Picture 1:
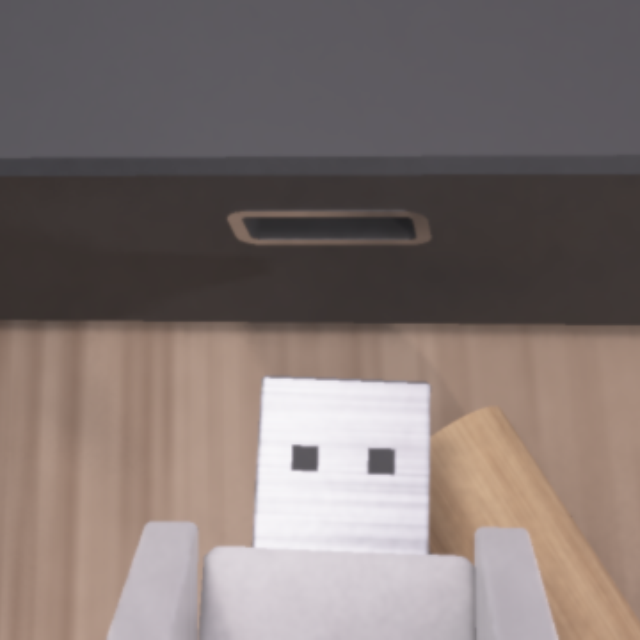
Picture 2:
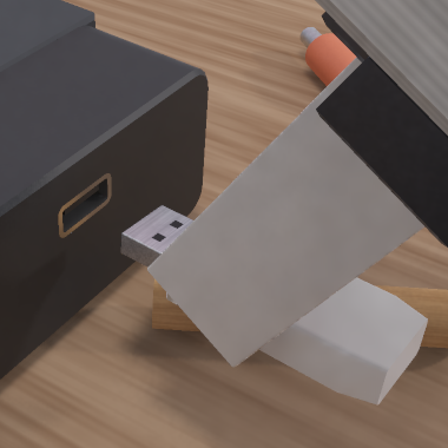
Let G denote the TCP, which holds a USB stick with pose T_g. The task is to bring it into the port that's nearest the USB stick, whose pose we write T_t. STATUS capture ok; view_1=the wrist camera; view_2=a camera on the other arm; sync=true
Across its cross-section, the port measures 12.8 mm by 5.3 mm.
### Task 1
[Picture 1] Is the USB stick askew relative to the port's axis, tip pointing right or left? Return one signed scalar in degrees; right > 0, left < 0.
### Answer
0
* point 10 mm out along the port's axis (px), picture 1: [324, 360]
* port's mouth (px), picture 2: [85, 205]
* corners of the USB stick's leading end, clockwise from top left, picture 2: [121, 232], [161, 204], [159, 224], [119, 253]

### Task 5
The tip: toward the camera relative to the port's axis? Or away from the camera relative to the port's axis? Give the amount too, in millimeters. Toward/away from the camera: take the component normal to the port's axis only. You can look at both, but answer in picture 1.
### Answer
away, 0.3 mm

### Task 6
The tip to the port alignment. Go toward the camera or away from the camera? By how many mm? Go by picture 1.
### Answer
toward, 0.3 mm
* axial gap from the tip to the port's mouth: 11.7 mm

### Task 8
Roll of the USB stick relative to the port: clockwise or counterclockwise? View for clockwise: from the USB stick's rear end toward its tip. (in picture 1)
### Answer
clockwise

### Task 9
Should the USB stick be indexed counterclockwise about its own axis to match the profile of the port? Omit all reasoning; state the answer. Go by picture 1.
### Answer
yes
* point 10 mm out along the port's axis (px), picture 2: [127, 227]
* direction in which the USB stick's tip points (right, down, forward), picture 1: [0.04, -0.88, 0.48]
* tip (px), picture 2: [141, 228]
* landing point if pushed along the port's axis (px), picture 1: [352, 229]
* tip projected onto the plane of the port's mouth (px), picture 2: [91, 202]
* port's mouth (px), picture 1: [329, 227]
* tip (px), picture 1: [346, 385]

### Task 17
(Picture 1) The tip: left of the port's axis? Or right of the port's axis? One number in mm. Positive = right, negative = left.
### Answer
1.7

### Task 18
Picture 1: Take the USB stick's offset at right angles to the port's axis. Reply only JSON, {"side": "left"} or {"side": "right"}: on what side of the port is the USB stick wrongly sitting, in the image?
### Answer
{"side": "right"}
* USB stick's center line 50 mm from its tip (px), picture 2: [402, 360]
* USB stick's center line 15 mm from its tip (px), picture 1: [338, 607]
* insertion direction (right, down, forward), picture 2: [-0.78, -0.37, 0.50]

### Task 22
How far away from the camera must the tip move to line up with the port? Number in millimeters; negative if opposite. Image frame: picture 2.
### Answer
-1.4

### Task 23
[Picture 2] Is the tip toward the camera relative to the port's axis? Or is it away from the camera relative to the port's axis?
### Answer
away
